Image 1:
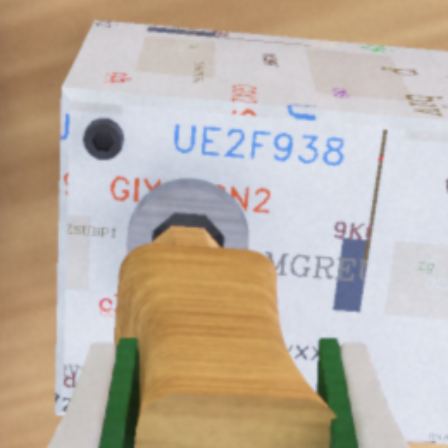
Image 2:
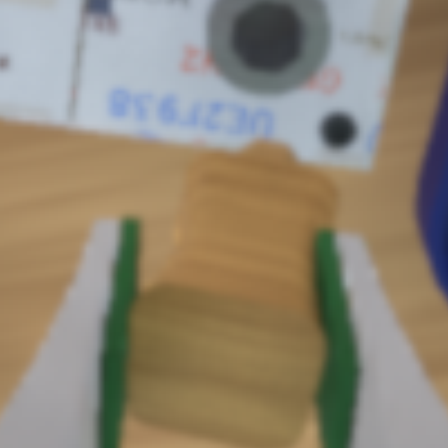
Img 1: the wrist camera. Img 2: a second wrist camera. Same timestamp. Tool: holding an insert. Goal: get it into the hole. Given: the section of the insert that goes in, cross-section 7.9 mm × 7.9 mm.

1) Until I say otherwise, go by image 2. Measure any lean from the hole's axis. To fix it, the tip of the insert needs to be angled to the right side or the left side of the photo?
It needs to be angled to the left side.
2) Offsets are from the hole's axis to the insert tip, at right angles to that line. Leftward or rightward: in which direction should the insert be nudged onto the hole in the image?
Rightward
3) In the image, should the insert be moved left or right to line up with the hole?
Right
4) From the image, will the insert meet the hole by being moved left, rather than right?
No
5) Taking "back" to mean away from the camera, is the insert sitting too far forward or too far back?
too far back
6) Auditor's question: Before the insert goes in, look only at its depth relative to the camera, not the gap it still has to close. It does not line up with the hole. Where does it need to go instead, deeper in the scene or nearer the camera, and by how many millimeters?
Nearer the camera, 7.7 mm
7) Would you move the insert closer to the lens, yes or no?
Yes
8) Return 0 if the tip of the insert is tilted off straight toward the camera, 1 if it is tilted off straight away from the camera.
1
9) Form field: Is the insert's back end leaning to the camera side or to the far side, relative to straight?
The back end leans 2° to the camera side.
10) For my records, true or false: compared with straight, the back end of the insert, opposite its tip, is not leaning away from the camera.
True
